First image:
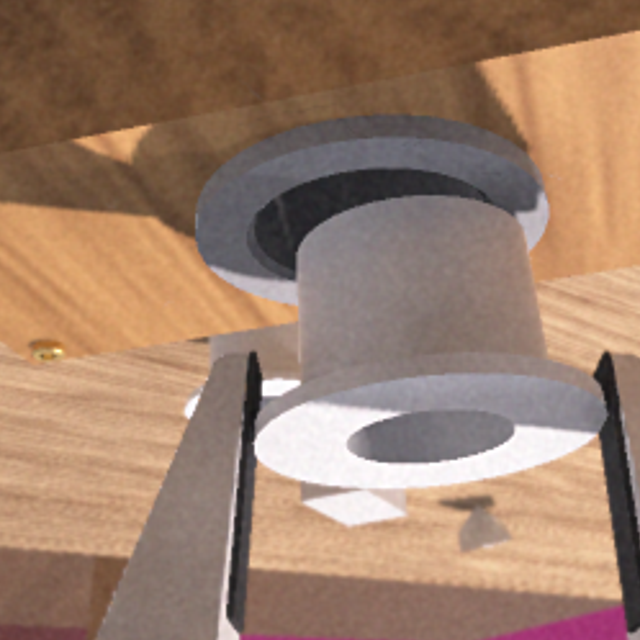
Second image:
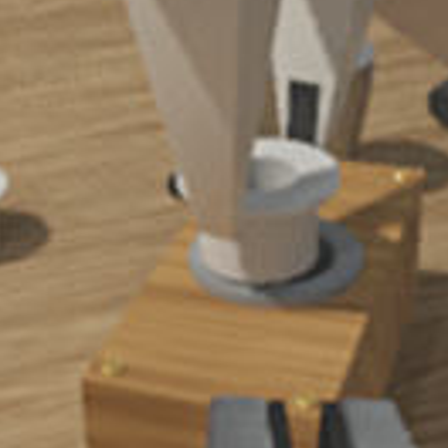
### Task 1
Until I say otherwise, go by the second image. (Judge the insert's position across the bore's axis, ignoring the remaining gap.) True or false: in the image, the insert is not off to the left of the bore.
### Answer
False

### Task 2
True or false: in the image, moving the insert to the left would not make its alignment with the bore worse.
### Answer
False

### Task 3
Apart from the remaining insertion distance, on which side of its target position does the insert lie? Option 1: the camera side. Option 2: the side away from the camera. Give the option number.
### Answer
1
